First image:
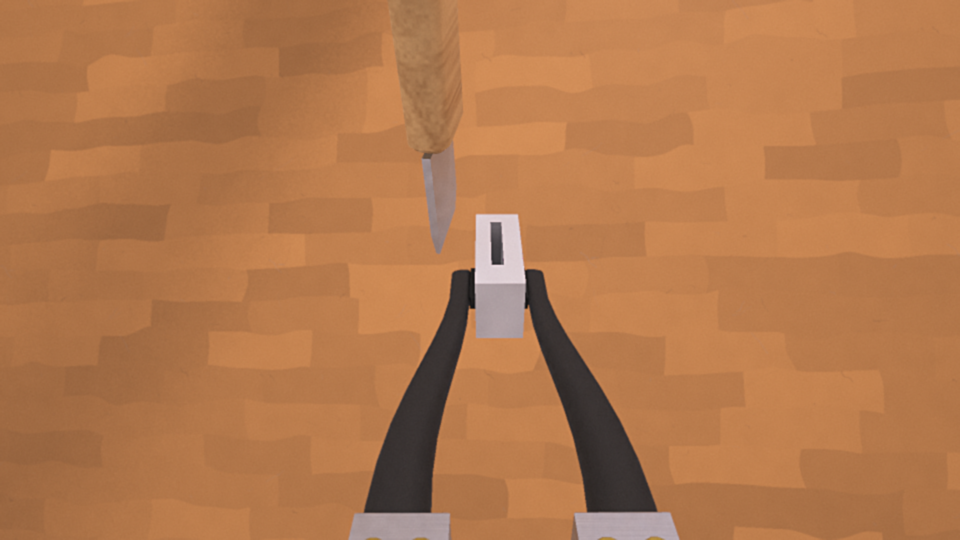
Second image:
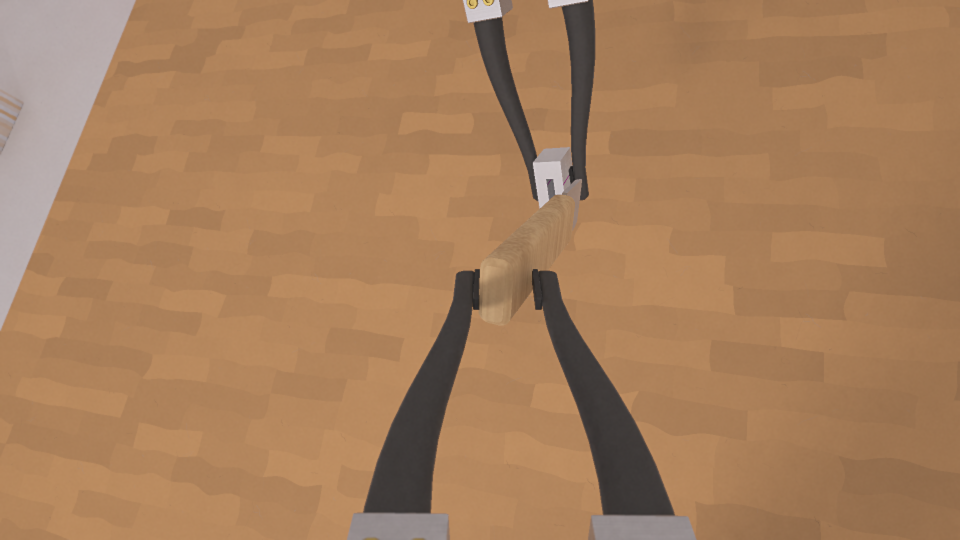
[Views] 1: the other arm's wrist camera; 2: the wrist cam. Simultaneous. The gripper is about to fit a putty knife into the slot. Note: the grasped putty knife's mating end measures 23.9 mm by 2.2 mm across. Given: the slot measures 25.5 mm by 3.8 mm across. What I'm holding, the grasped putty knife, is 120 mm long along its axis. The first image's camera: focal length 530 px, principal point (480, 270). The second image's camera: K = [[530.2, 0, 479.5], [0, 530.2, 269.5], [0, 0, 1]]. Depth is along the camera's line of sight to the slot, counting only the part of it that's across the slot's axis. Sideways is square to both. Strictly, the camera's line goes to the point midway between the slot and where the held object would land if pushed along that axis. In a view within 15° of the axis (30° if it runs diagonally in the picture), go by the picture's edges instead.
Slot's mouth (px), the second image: (552, 201)
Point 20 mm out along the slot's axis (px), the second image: (542, 218)
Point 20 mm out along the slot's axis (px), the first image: (497, 185)
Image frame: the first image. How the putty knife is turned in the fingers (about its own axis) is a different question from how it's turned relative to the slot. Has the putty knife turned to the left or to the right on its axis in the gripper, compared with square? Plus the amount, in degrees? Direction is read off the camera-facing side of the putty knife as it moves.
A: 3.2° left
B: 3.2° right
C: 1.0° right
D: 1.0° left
A
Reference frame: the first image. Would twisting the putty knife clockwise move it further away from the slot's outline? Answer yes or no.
Yes
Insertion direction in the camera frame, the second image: [0.37, -0.51, 0.78]
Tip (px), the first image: (446, 230)
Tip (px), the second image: (578, 200)
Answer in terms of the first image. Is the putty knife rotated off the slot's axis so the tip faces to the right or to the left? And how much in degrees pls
Right, 1.2°
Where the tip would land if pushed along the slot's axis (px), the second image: (581, 194)
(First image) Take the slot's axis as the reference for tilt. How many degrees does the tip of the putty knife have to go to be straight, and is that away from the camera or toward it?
9.9°, toward the camera
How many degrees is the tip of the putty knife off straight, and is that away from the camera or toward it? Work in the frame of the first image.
9.9°, away from the camera
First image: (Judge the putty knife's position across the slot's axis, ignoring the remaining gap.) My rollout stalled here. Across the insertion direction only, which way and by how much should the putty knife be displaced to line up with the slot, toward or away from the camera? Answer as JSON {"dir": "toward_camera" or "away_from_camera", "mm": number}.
{"dir": "away_from_camera", "mm": 3.0}
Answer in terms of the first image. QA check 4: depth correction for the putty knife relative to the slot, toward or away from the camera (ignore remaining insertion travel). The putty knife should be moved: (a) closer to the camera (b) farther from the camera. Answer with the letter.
b
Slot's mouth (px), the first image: (496, 242)
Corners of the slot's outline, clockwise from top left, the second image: (546, 179), (553, 178), (559, 223), (552, 223)
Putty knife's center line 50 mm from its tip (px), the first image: (431, 73)
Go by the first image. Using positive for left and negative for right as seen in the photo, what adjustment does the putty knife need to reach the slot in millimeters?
-15.8 mm
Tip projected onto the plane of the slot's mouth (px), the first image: (447, 248)
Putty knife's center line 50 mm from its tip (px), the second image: (552, 229)
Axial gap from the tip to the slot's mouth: 6.7 mm
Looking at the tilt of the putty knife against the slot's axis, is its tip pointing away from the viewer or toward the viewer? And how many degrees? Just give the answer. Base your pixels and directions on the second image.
Away, 8.8°
